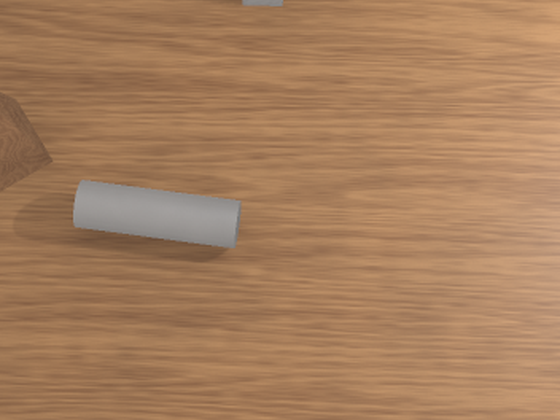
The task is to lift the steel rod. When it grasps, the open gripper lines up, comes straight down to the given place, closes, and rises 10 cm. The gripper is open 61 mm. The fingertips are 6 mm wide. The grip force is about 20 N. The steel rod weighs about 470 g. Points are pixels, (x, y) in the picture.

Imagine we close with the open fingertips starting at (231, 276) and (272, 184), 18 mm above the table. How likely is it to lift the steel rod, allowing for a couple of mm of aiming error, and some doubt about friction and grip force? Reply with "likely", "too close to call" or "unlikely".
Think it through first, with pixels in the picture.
Way in: clear.
Between the pads: nothing. They close 3 mm to the side of it.
Answer: unlikely
